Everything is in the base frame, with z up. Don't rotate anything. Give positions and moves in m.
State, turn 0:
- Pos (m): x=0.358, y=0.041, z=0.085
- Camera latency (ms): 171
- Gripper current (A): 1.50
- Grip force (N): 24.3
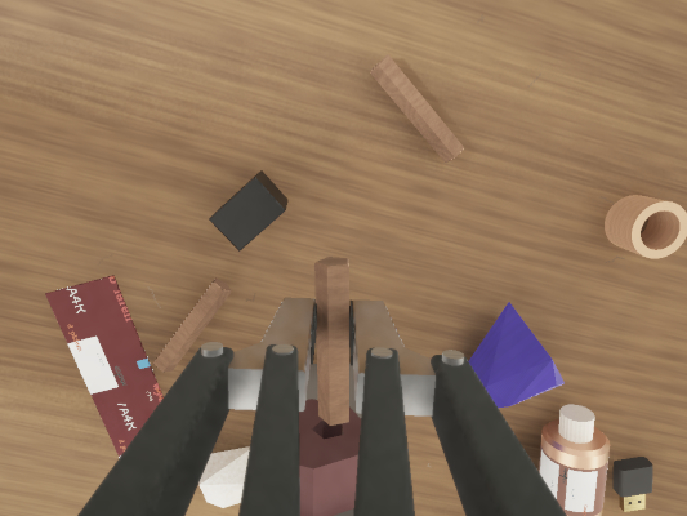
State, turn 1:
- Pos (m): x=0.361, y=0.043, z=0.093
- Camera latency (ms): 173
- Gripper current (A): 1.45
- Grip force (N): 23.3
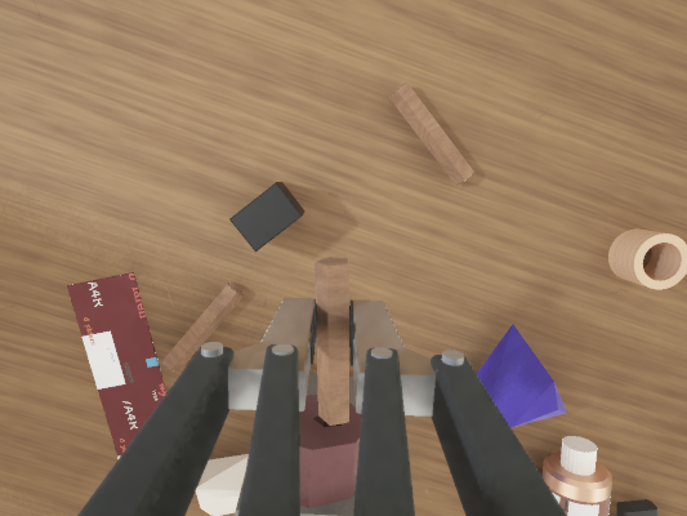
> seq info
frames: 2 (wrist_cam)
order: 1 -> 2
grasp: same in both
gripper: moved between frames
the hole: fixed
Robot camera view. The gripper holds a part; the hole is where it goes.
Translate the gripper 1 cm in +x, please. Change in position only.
x=0.010, y=0.000, z=0.000
